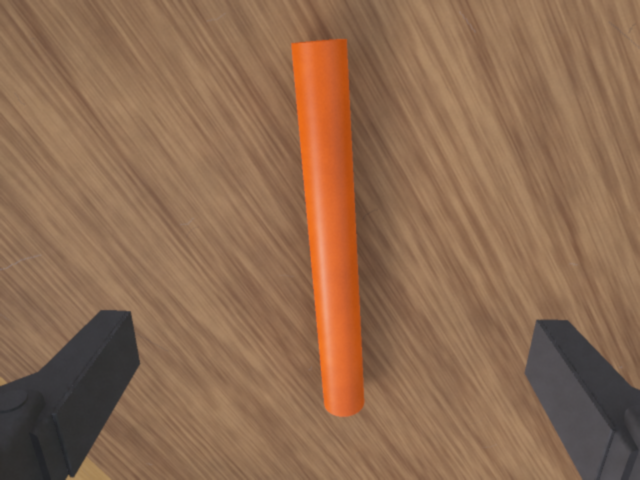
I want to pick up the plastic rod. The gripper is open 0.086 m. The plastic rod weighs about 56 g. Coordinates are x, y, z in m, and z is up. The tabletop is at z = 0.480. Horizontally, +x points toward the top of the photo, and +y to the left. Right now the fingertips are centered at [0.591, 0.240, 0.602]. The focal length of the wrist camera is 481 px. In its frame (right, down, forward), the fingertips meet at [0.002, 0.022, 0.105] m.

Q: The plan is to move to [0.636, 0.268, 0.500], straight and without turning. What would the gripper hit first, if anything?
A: Nothing

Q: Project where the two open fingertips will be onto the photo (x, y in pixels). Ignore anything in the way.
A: [146, 79] and [374, 81]

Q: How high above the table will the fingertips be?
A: 0.020 m

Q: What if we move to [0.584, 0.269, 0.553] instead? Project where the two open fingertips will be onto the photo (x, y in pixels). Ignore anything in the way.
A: [106, 266] and [375, 271]
